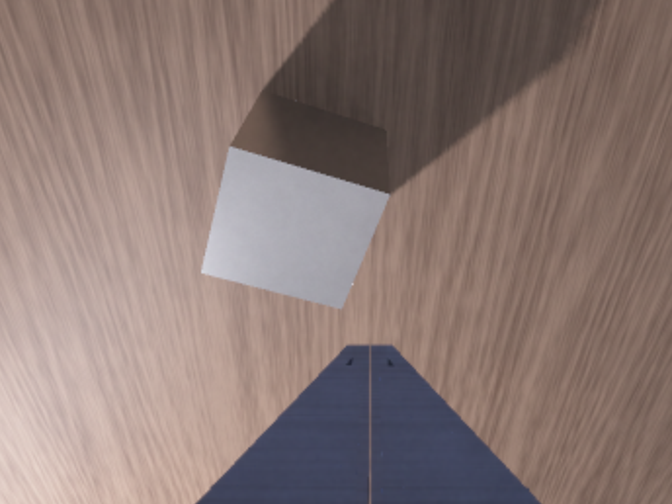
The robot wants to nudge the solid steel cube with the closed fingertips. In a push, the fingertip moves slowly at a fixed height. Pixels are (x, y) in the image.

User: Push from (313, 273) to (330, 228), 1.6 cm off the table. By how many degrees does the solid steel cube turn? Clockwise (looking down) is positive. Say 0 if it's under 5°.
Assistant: -19
